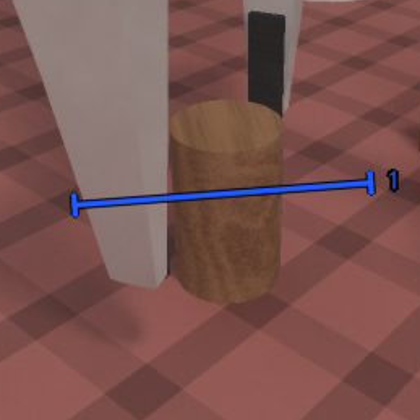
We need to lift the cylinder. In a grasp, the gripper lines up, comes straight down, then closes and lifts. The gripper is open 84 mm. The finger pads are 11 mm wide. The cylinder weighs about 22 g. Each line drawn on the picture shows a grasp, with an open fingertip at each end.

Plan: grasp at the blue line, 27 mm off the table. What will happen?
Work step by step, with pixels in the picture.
Open fingertips: (74, 205) and (370, 182)
Way in: clear.
The fingers overlap it by 22 mm from their tips.
Width at the pads: 30 mm
Once gripped, the pads press on it head-on.
Weight: about 22 g
Center of mass: (227, 201), 0 mm horizontally from the middle of where it's gripped
The pads can hold that.
Answer: It's held firmly, and lifts cleanly.
